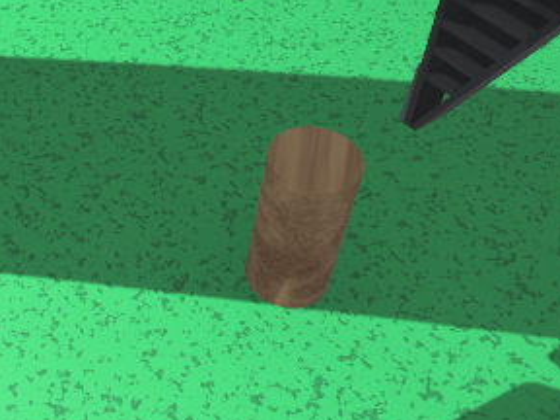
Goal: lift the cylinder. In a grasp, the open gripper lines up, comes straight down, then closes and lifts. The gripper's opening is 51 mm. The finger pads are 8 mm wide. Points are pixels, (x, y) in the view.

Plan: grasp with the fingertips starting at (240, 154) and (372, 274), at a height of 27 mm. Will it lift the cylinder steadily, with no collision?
Yes
